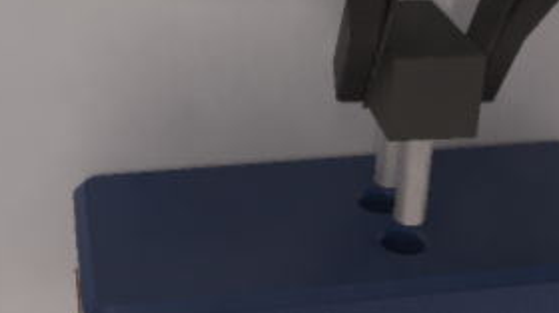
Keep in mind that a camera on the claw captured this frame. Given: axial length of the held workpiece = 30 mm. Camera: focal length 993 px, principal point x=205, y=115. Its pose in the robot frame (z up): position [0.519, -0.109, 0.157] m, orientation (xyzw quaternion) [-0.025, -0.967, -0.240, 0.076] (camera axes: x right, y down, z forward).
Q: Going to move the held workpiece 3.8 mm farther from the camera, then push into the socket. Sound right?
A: Not yet. Swing the held workpiece's back end 2.5 degrees closer to the camera, pivoting on its tip. Twist it 3.5 degrees counterclockwise, as seen from its back end. Then make that move, and slide it straight in.
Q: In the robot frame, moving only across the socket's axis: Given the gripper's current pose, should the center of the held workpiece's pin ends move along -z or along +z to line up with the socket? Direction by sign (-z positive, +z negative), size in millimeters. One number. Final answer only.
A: 3.8
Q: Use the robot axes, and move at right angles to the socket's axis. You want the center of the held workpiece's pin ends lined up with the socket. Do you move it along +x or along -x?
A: -x
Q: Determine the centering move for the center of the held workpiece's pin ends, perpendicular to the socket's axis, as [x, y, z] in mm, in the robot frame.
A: [-0.8, 0.0, -3.8]
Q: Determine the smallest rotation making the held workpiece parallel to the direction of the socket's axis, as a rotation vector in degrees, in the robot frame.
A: [-3, 0, 0]
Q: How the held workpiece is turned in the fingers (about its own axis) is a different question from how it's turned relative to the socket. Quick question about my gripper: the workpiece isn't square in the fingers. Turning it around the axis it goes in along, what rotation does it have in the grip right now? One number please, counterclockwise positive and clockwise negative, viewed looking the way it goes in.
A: 5.7°
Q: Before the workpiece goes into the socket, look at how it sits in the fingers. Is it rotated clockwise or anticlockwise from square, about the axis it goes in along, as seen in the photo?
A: It's rotated anticlockwise from square.
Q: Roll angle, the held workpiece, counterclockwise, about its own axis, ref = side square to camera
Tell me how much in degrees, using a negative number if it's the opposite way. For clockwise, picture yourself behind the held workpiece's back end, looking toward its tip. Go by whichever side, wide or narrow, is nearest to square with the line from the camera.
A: 18.3
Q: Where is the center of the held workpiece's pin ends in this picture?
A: x=398, y=198
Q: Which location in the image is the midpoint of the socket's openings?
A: x=391, y=219
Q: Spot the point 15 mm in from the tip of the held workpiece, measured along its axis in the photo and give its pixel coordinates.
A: x=406, y=114
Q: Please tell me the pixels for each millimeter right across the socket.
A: 6.1
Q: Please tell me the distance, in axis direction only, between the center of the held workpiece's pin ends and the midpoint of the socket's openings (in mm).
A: 6.7
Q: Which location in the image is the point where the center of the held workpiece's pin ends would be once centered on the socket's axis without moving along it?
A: x=395, y=185
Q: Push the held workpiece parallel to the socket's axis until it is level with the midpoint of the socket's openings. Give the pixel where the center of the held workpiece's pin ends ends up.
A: x=394, y=232
